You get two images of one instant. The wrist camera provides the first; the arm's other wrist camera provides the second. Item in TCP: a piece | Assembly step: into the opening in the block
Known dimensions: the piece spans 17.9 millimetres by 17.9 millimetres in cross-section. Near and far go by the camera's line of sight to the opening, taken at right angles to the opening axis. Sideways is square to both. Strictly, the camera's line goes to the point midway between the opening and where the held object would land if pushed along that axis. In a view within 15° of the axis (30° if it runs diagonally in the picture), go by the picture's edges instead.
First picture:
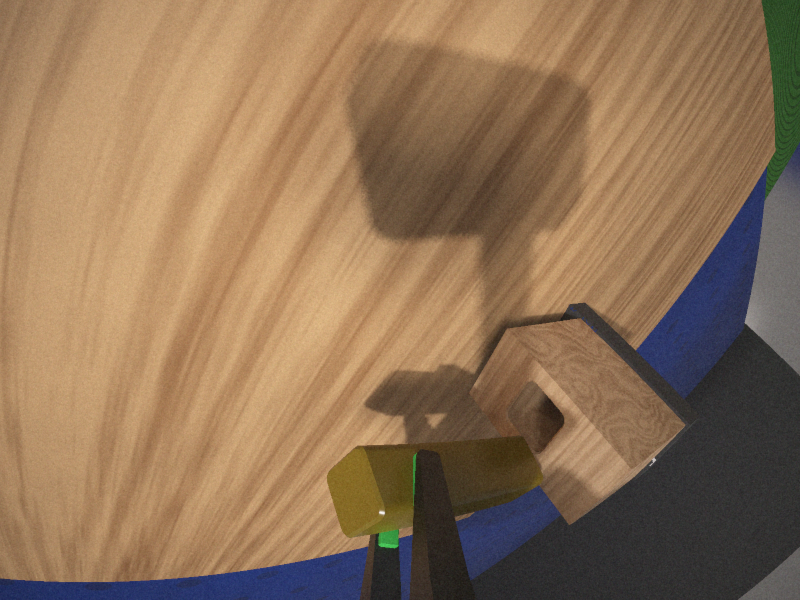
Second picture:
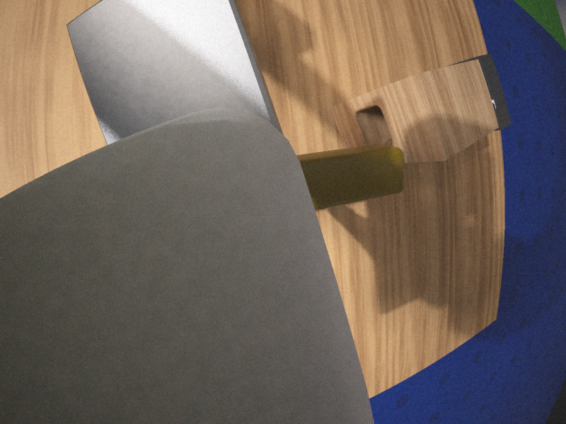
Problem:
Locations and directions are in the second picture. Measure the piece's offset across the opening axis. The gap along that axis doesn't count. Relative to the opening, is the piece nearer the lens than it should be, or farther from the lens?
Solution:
Nearer
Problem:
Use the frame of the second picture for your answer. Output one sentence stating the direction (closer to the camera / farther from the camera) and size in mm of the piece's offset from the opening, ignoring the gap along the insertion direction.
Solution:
The piece is 4.6 mm closer to the camera.
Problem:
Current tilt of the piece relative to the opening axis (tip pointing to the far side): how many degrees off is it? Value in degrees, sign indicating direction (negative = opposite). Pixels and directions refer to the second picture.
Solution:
-0.9
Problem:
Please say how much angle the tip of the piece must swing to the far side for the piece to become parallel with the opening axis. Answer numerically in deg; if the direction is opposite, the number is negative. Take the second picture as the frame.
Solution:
0.9
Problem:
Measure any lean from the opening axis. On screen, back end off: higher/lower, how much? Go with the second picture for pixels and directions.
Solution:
Higher, 14.3°
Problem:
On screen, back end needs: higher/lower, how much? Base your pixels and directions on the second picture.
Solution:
Lower, 14.3°
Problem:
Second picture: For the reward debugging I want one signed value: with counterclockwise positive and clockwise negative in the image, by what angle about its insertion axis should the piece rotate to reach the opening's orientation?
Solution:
9.3°
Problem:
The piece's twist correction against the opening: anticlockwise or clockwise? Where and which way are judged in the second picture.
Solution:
The twist correction is anticlockwise.
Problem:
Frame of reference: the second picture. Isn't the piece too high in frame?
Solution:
No
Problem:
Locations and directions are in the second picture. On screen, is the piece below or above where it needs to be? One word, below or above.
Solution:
below
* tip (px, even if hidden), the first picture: [514, 469]
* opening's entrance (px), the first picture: [533, 417]
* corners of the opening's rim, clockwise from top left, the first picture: [529, 377], [566, 420], [535, 456], [503, 415]
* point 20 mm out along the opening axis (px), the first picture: [488, 433]
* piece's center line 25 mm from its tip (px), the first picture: [464, 478]
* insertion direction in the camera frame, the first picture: [0.82, -0.05, 0.56]
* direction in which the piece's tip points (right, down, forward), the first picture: [0.75, 0.18, 0.63]
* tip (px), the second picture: [390, 167]
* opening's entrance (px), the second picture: [372, 129]
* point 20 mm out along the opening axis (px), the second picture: [335, 144]
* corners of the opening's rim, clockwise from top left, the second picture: [353, 112], [378, 104], [393, 147], [367, 150]
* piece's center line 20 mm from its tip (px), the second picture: [347, 174]
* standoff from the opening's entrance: 4.0 mm
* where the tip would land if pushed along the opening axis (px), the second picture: [396, 164]
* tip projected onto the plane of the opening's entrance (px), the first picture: [522, 465]
